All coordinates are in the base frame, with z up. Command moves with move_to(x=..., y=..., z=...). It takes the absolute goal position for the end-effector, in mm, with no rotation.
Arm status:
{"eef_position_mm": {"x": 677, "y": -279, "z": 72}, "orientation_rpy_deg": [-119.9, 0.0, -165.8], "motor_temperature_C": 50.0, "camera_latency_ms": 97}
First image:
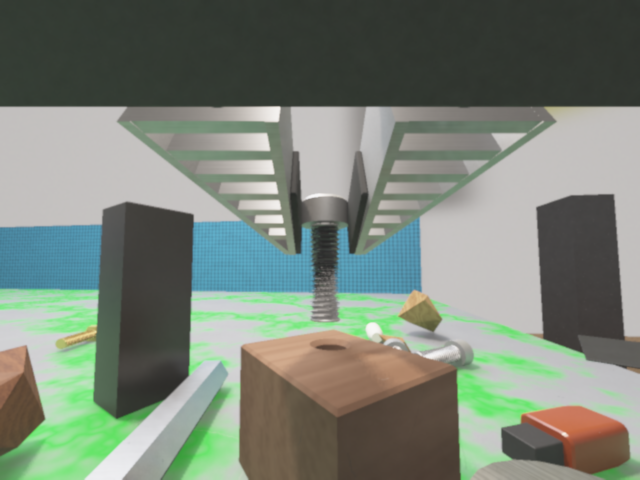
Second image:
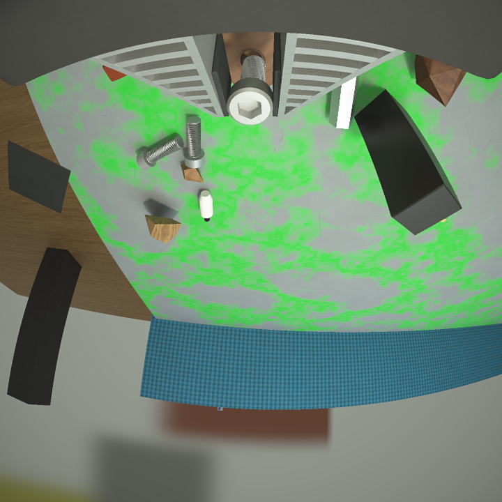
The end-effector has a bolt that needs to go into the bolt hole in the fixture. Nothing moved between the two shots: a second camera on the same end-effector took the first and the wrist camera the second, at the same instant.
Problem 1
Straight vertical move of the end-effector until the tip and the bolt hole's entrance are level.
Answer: move_to(x=677, y=-279, z=64)

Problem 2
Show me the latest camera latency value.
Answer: 97 ms

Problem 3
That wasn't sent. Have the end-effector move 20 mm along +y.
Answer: move_to(x=677, y=-259, z=72)
